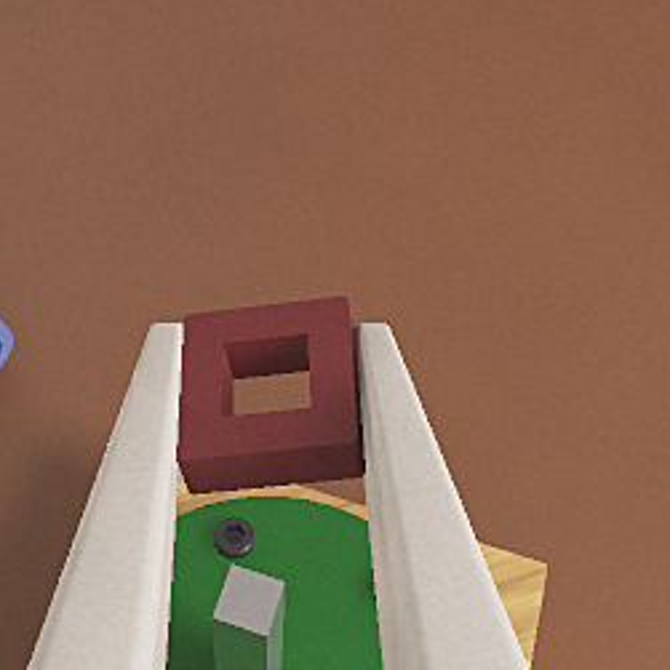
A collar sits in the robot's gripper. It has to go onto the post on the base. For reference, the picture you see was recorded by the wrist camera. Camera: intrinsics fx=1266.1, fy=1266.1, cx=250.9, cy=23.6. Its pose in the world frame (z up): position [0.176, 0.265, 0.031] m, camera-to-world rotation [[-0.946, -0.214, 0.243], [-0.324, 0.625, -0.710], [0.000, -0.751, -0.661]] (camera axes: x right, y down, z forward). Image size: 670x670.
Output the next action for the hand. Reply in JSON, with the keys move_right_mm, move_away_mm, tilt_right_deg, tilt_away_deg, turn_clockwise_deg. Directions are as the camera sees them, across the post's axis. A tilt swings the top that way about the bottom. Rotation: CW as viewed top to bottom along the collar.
{"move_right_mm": -3.1, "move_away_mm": -0.2, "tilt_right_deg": 11, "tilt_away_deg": -4, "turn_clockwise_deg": 19}
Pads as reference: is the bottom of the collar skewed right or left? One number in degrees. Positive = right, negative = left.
+11
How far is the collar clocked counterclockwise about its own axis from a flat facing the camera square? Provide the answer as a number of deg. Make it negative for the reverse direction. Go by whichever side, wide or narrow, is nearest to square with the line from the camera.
-13
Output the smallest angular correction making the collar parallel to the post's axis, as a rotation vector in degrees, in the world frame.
[0, -11, 0]
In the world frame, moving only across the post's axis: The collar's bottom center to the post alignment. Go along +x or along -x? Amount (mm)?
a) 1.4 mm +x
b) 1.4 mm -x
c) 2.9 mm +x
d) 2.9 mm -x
c
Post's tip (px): [249, 599]
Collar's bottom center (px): [275, 410]
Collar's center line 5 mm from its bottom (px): [267, 383]
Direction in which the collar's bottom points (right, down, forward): [0.18, 0.78, 0.59]
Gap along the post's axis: 47.2 mm
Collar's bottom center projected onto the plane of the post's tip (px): [271, 598]
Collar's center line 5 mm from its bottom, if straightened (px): [276, 386]
